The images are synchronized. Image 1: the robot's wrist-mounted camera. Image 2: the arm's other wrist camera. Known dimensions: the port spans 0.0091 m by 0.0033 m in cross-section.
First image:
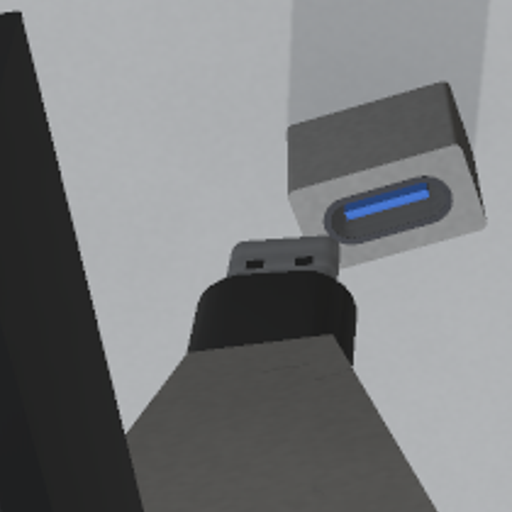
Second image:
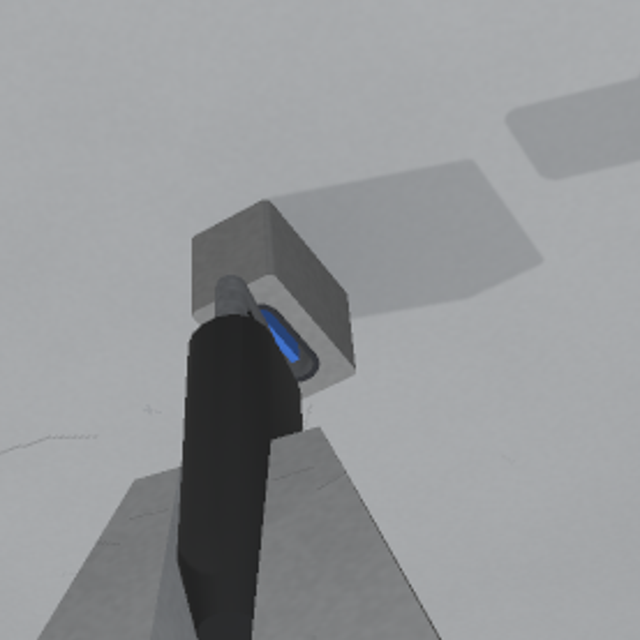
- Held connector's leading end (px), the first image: [286, 250]
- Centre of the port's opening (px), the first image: [387, 210]
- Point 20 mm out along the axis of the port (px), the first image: [406, 379]
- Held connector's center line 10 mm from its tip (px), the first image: [273, 334]
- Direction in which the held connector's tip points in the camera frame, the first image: [0.10, -0.43, 0.90]
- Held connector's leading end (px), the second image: [245, 313]
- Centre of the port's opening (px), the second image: [275, 344]
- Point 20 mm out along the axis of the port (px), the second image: [286, 526]
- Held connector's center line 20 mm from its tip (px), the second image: [243, 485]
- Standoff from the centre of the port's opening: 4.2 mm
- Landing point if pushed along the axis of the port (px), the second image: [244, 278]
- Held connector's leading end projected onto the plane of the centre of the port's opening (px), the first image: [285, 218]
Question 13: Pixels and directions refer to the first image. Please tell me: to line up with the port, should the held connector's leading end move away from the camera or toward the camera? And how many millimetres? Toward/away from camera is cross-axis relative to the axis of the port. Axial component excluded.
Toward, 0.2 mm
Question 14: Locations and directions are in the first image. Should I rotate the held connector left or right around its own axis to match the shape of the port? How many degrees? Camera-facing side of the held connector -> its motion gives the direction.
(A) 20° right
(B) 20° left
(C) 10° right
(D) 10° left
D
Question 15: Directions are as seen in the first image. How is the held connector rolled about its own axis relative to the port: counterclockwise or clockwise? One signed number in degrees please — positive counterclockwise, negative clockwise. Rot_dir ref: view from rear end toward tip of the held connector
-10
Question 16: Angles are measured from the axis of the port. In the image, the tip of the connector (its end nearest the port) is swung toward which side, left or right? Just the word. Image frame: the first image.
right
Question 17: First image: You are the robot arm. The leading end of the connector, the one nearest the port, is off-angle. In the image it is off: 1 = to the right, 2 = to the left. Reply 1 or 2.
1
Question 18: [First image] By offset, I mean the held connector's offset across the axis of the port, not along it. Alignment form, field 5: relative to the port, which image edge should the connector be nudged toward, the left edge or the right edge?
Right edge
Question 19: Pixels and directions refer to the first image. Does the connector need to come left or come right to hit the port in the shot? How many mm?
Right, 7.9 mm
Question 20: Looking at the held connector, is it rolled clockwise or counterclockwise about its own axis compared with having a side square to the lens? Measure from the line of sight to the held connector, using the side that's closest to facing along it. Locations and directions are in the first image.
Counterclockwise
